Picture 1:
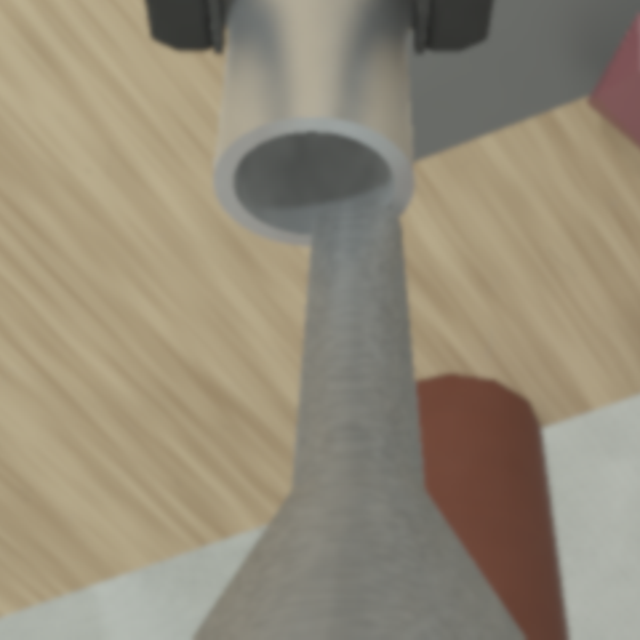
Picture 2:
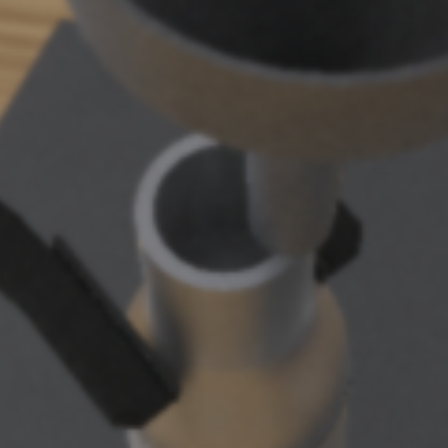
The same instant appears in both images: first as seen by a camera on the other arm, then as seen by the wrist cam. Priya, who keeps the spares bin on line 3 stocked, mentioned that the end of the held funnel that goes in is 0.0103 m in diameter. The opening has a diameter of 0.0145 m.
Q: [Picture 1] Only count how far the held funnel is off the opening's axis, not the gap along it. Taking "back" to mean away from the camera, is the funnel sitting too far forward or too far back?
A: too far back

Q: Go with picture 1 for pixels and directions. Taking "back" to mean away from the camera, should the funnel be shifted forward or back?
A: forward

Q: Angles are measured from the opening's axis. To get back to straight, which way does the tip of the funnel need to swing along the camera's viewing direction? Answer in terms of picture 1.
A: Away from the camera

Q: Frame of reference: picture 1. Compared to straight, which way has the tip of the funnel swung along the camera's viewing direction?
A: Toward the camera

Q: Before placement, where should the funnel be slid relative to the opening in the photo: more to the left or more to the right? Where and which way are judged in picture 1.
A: It should be slid more to the left.

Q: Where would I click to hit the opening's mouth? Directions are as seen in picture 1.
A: (313, 185)

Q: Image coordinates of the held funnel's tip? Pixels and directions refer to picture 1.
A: (356, 227)

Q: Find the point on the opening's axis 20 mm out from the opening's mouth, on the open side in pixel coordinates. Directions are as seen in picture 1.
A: (308, 391)

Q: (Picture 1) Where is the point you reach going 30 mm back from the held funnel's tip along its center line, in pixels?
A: (358, 573)

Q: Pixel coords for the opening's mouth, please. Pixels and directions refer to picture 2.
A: (225, 206)

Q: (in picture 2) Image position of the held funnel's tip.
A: (290, 217)

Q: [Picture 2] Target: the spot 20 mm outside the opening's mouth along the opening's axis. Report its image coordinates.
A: (219, 94)

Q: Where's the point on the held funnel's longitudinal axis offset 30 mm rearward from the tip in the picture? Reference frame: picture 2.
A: (306, 55)

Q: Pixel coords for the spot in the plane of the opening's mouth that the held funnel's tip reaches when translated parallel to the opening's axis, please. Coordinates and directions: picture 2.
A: (290, 219)

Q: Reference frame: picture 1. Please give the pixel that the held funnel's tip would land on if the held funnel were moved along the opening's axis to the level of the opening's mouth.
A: (356, 223)
